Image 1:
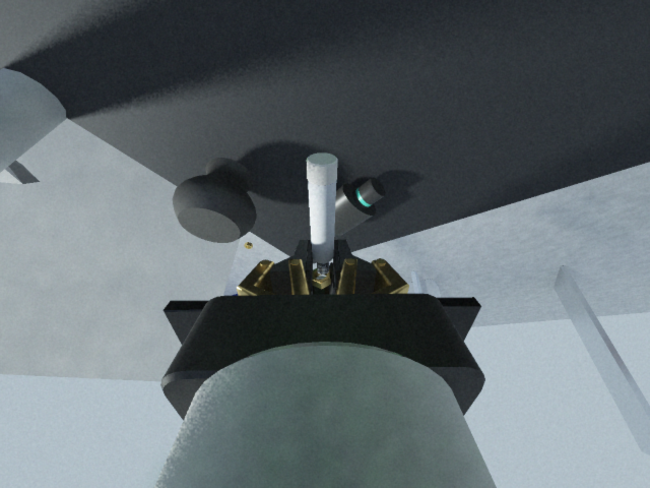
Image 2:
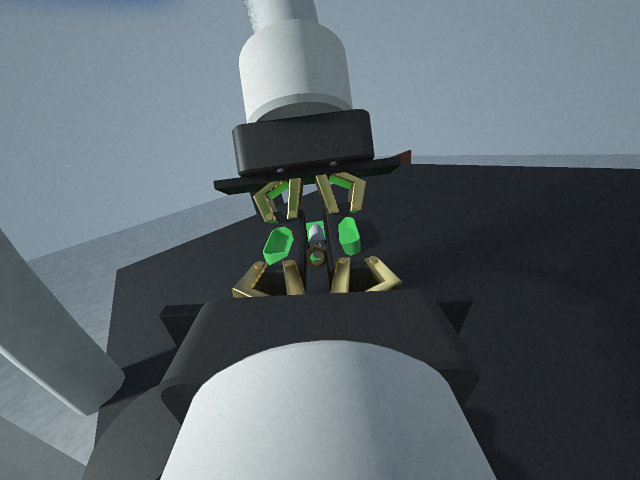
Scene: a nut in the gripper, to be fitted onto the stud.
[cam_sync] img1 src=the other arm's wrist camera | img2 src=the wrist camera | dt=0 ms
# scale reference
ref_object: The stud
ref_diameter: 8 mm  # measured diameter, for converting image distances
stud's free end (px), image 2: [318, 253]
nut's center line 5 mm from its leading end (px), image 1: [321, 278]
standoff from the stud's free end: 3 mm
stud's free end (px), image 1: [323, 270]
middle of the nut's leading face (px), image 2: [315, 254]
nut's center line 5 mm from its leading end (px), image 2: [316, 257]

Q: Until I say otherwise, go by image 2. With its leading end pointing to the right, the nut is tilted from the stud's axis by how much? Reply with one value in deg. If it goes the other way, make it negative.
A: -7
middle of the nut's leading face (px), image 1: [320, 274]
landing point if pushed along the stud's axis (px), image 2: [315, 253]
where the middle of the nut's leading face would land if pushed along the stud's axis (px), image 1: [320, 270]

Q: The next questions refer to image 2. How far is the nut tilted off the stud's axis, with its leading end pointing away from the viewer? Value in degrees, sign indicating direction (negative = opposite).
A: -1
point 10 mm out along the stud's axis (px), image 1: [323, 279]
